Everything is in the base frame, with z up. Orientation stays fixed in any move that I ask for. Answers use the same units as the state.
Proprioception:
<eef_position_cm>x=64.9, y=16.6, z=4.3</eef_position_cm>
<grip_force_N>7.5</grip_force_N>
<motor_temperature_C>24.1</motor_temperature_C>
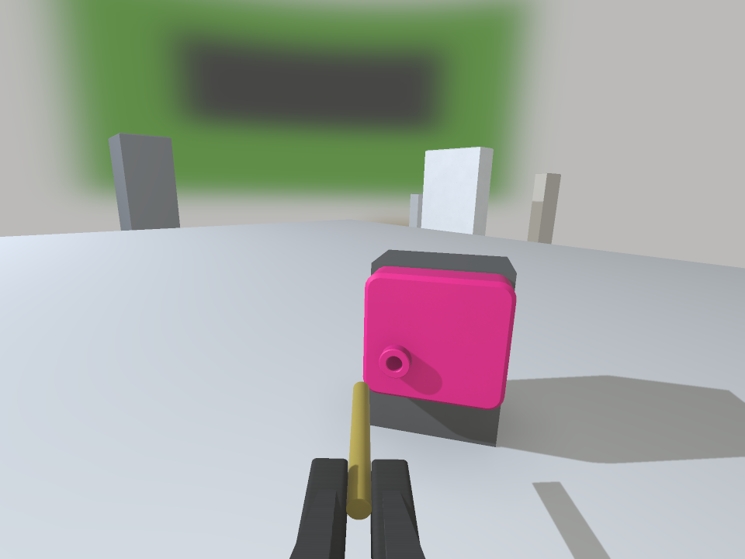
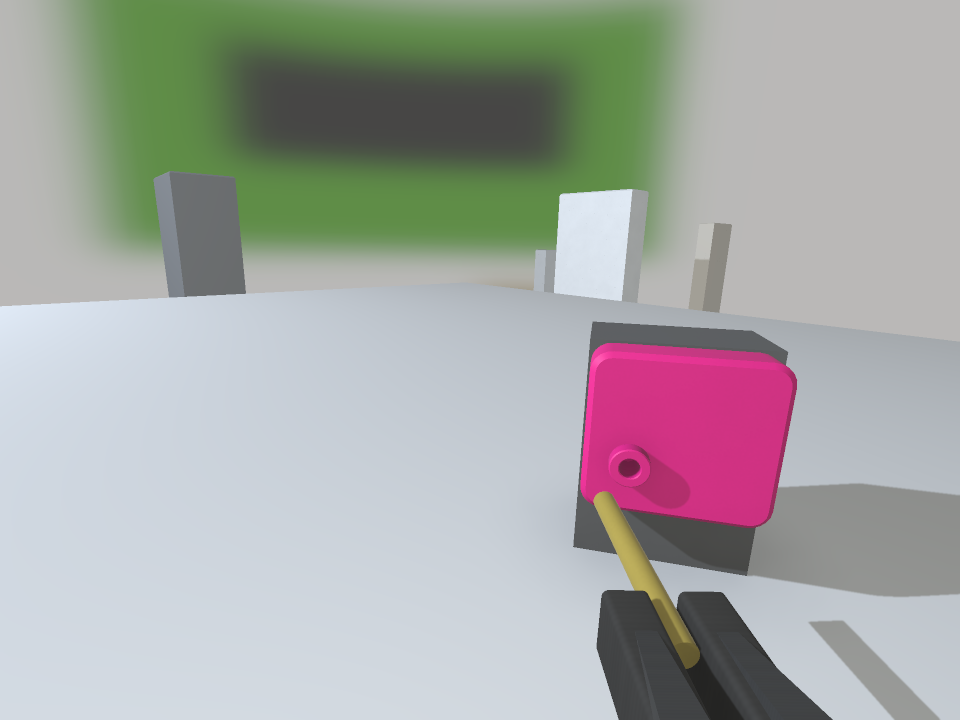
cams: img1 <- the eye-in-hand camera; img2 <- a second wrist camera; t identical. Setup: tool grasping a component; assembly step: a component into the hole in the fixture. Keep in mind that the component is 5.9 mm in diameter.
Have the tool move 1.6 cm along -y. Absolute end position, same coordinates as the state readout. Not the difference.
x=64.9, y=15.0, z=4.3

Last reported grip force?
7.5 N
